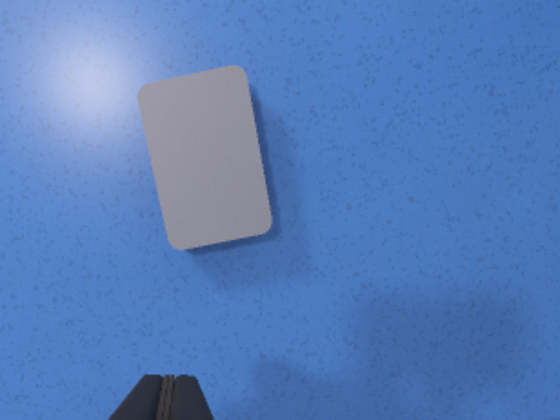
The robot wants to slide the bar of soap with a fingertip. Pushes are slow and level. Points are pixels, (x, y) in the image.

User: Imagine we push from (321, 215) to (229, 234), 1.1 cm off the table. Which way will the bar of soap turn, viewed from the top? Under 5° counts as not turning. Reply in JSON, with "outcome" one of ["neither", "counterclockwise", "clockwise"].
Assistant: {"outcome": "clockwise"}
